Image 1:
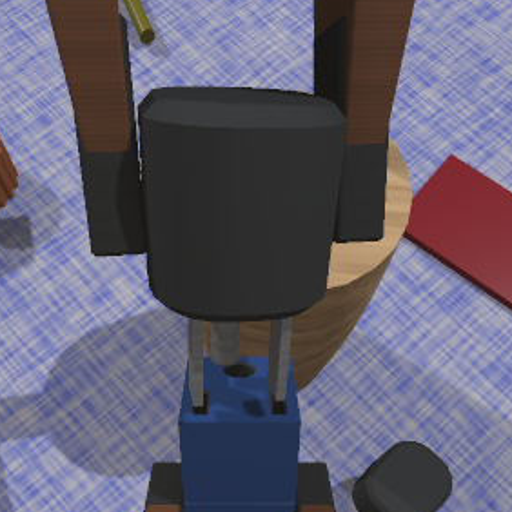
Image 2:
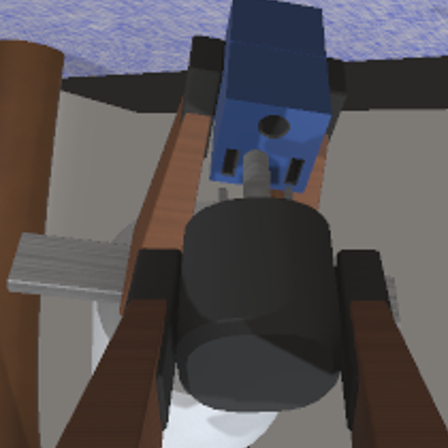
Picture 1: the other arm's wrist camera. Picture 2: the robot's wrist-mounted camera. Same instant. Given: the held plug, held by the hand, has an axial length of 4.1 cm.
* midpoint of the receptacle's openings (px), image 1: (239, 386)
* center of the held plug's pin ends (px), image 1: (230, 378)
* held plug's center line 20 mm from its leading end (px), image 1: (234, 258)
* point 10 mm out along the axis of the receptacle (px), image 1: (239, 334)
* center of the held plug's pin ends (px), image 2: (255, 178)
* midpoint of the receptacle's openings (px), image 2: (267, 149)
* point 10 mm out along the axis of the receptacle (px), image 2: (267, 187)
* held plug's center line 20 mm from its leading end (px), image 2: (257, 264)
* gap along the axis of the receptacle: 4 mm
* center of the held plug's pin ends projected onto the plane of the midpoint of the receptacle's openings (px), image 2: (256, 163)
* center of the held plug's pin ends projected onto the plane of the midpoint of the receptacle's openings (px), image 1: (230, 399)
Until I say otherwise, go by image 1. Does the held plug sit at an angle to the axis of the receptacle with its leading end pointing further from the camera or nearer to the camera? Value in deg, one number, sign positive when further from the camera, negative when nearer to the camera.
0
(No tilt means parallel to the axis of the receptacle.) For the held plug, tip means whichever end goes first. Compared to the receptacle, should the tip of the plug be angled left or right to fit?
Right.
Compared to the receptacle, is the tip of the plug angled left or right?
Left.
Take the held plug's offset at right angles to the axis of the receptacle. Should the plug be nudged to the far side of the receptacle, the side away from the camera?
Yes
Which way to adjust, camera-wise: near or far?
Far.
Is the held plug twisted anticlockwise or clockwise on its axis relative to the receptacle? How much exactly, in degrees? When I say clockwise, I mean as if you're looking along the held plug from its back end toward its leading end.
10 deg anticlockwise
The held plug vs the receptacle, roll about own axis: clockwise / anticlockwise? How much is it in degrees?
10 deg anticlockwise
